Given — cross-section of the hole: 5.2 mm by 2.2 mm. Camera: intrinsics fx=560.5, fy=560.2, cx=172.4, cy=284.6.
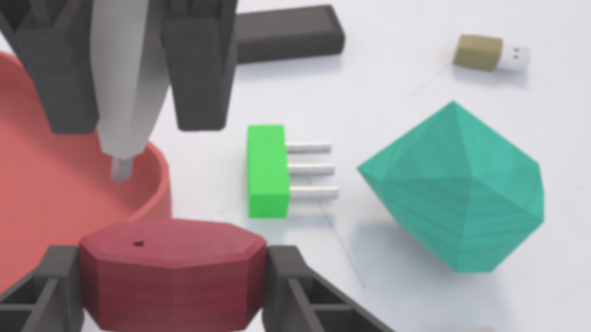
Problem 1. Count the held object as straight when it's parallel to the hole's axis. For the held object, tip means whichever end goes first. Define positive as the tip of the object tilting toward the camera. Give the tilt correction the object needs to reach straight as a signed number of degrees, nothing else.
15.1

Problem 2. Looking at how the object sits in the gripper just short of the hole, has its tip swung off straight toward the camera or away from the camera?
Its tip has swung 15.1° away from the camera.

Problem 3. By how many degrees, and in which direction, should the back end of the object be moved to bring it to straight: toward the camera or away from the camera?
15.1°, away from the camera

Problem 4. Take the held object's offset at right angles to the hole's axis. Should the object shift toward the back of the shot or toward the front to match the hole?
Toward the back

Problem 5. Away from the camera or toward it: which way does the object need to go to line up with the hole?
away

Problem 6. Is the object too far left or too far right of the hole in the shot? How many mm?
Left, 3.2 mm

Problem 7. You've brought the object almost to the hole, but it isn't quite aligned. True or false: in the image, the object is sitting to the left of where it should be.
True

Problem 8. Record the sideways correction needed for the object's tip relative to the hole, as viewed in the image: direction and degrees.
Right, 8.7°

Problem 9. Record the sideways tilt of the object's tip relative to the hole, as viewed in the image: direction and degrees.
Left, 8.7°

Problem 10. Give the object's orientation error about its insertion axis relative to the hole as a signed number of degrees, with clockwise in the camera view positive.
27.7°

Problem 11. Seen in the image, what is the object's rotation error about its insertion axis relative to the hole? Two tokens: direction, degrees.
clockwise 27.7

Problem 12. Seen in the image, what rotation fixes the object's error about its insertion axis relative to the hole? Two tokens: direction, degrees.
anticlockwise 27.7
